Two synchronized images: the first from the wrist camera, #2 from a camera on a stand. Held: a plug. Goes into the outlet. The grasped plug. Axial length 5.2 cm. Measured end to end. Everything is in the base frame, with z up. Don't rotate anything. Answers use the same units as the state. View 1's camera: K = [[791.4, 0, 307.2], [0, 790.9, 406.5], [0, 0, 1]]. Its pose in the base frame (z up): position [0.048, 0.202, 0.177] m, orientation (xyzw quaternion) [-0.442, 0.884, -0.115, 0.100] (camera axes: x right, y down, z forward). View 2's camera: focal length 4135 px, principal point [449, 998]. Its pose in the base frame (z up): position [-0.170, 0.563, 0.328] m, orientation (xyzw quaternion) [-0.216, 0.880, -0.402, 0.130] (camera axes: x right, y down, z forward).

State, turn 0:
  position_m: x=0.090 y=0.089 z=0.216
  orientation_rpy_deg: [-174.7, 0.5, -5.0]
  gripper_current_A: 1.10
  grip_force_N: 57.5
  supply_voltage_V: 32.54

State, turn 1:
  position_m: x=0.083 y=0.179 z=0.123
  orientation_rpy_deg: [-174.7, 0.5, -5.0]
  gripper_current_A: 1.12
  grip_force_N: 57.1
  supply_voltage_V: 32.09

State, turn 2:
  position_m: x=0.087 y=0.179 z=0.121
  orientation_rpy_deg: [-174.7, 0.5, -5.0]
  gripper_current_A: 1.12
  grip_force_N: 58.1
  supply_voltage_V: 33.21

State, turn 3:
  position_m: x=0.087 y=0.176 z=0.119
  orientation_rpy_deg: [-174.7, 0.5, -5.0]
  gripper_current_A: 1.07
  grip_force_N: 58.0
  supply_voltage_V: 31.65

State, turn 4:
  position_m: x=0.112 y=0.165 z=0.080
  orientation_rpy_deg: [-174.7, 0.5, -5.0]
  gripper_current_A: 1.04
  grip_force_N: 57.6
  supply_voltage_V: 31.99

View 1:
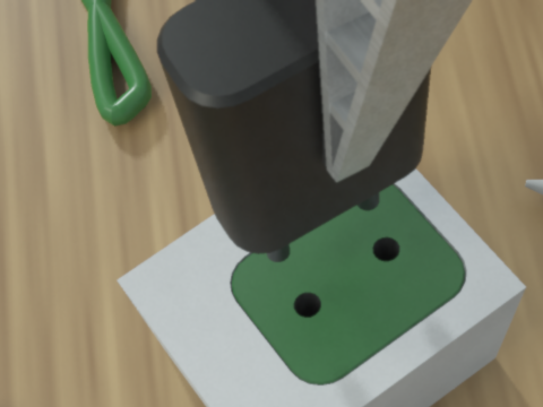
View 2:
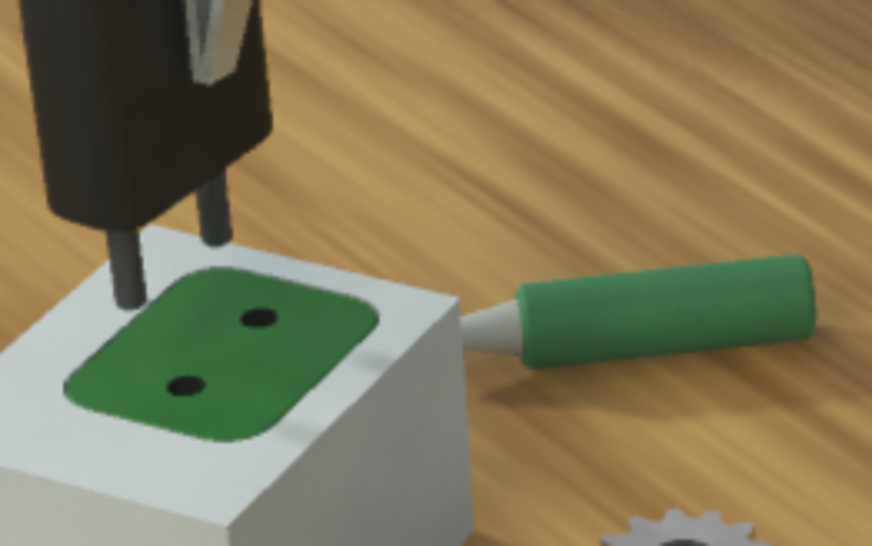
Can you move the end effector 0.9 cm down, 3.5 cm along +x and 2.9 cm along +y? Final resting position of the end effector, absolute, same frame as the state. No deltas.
x=0.147 y=0.194 z=0.071
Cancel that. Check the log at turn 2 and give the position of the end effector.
x=0.087 y=0.179 z=0.121
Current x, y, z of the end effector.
x=0.112 y=0.165 z=0.080
